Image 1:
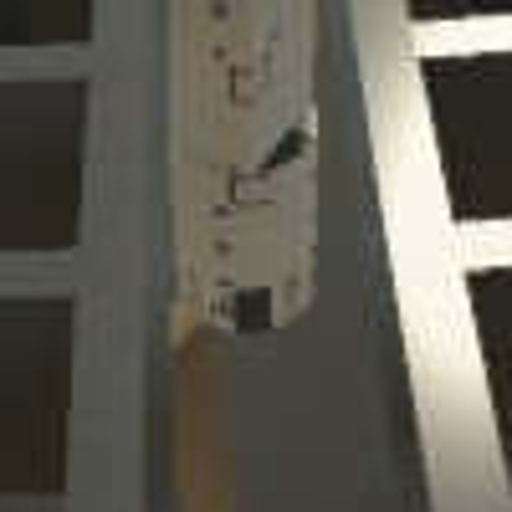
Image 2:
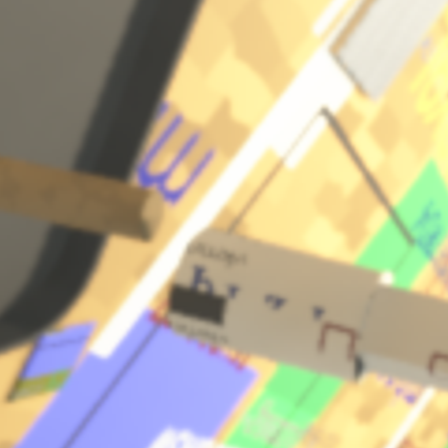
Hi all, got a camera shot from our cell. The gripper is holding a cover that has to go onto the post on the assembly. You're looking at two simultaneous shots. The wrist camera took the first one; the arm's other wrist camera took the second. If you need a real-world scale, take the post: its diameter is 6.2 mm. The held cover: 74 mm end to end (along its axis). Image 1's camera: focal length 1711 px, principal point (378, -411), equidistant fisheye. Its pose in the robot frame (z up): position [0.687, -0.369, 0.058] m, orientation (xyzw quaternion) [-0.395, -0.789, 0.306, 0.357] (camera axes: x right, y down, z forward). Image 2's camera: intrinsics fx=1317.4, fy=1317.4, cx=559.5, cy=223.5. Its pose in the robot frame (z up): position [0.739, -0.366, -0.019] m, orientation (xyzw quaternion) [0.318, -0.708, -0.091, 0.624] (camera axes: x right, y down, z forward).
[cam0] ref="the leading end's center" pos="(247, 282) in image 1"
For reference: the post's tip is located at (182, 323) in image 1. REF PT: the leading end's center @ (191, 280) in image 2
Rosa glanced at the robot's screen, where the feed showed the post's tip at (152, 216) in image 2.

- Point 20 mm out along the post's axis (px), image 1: (164, 185)
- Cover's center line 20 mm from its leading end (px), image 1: (243, 137)
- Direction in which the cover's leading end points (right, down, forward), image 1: [-0.03, 0.90, 0.44]
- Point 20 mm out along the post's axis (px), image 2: (320, 252)
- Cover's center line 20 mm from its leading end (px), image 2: (356, 323)
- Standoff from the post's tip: 5.3 mm
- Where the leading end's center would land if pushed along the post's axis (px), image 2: (147, 271)
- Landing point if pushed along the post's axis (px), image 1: (250, 316)
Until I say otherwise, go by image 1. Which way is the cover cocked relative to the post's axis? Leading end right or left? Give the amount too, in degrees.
2° left
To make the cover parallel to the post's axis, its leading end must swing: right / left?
Right
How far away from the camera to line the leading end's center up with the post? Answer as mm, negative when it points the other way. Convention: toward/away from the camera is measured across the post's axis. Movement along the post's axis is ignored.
-0.1
